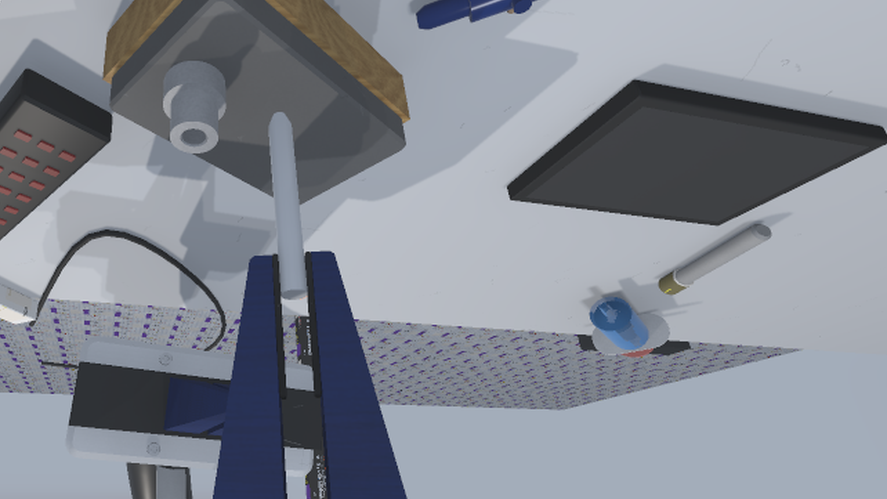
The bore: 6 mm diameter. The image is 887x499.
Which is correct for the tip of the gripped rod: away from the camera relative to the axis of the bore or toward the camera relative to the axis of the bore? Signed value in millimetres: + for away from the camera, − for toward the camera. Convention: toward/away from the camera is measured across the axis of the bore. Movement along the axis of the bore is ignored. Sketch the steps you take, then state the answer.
Tip at (279, 116), bore at (194, 138)
Gap along the axis ≈ 6.7 mm
Pushed straight in, it lands at (277, 92)
Its miss has a component of 43.3 px toward the camera
Scale that way ≈ 2.94 px/mm
Offset = 43.3 / 2.94 = 14.7 mm
Final answer: -14.7

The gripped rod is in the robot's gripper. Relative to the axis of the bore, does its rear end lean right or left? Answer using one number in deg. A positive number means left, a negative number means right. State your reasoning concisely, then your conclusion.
Tip at (279, 116)
30 mm back along its center line: (289, 235)
If it were straight, that would be at (286, 235)
The difference has a component of 2.8 px right
At about 5.03 px/mm, that's 2.8 / 5.03 = 0.6 mm
Its rear end leans asin(0.6 / 30) = 1° that way, so its tip points left
Final answer: -1
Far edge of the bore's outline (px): (195, 145)
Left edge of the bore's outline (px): (182, 138)
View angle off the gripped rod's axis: 49°
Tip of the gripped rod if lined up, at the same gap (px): (193, 160)
